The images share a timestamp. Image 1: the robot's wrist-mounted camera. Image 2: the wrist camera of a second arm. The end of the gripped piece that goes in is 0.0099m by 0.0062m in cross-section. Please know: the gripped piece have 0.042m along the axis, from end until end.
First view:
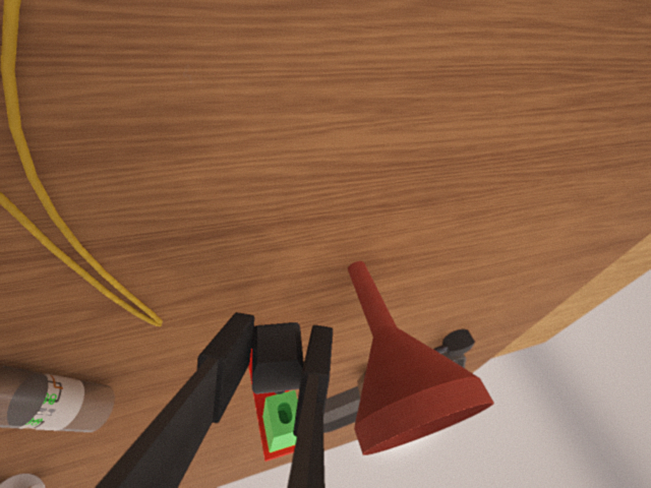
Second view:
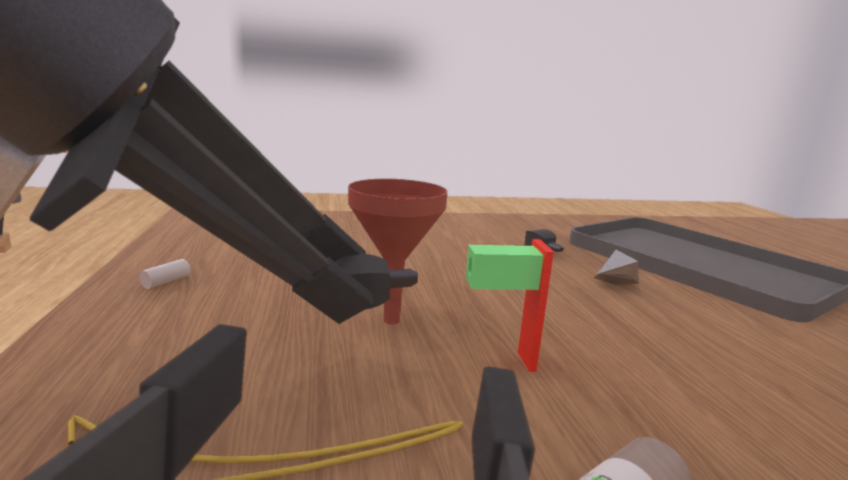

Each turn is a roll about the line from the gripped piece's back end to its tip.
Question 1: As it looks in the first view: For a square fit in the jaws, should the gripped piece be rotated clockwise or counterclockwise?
clockwise

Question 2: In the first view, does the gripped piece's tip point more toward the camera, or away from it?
away
